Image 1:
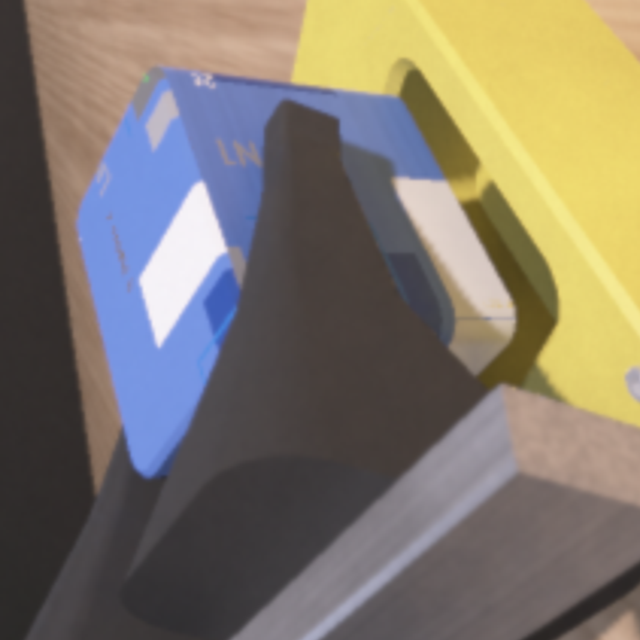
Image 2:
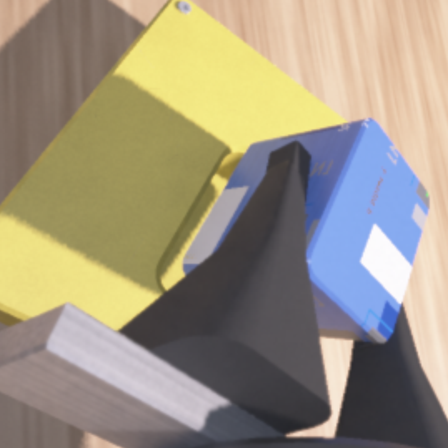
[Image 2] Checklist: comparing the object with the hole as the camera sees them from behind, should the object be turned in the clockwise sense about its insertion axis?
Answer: No

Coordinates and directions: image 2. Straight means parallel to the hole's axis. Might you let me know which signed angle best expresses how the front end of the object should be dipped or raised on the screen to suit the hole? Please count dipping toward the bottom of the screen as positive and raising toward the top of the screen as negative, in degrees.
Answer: +13°

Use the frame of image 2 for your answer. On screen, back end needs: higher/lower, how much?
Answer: Higher, 13°

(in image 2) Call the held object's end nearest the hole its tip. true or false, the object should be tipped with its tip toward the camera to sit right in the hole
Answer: false

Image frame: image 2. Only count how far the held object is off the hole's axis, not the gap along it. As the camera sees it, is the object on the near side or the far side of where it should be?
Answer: the near side

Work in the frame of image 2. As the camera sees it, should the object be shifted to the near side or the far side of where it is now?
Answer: the far side

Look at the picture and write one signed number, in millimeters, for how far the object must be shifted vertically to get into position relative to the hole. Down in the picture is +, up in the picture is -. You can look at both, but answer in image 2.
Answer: +1 mm
